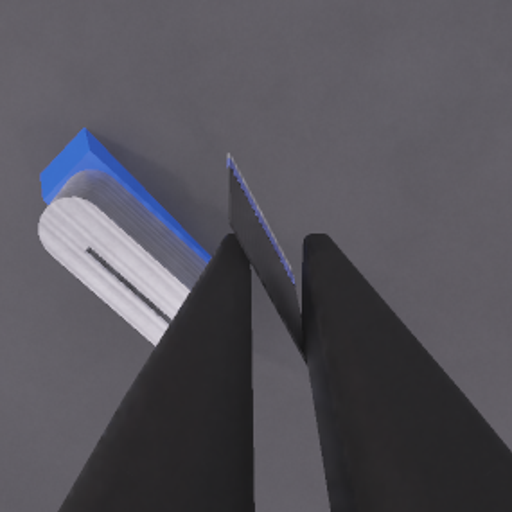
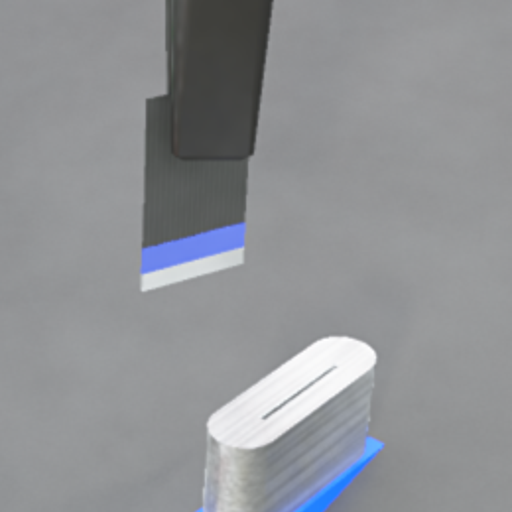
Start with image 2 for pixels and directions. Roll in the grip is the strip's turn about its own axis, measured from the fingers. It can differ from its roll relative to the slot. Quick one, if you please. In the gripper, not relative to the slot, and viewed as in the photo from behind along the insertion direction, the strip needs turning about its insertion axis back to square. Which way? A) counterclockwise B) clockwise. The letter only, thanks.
B
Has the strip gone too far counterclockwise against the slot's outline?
No
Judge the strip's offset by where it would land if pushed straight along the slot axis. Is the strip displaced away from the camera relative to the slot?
Yes
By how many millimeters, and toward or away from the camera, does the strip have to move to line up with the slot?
22 mm toward the camera.
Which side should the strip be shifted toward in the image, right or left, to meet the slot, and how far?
Right, 24 mm
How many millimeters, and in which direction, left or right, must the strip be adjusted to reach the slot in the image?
24 mm, right
